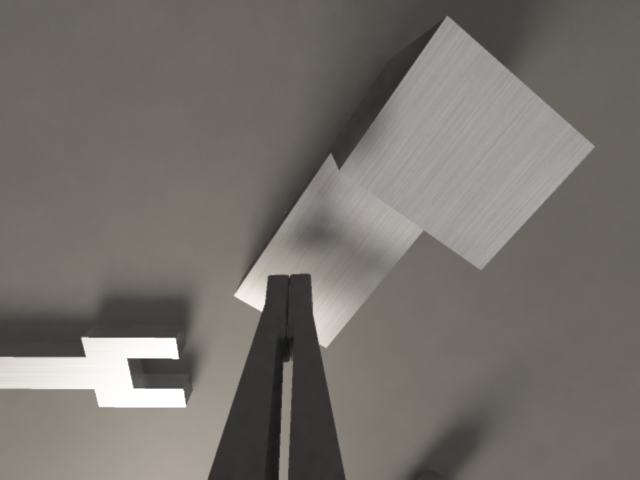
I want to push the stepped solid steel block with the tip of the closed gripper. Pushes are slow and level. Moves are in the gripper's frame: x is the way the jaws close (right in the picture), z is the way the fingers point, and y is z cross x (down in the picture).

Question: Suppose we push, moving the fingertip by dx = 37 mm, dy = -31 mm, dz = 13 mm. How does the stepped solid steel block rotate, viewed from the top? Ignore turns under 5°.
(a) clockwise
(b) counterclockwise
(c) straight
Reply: c
